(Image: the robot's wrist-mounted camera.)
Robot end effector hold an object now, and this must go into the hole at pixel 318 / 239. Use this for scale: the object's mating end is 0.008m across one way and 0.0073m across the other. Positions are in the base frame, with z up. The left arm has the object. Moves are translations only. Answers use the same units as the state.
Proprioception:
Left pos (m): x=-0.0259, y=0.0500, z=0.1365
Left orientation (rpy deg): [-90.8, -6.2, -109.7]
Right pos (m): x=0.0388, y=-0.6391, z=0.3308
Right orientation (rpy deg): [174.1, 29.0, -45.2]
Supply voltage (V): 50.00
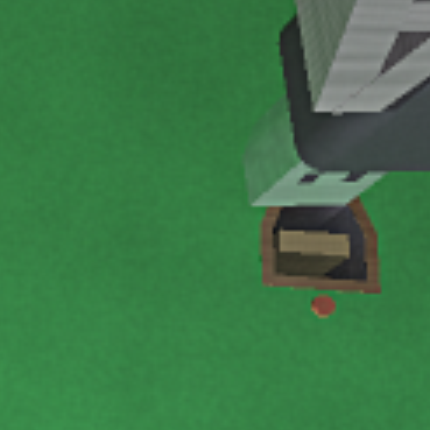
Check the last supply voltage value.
50.00 V
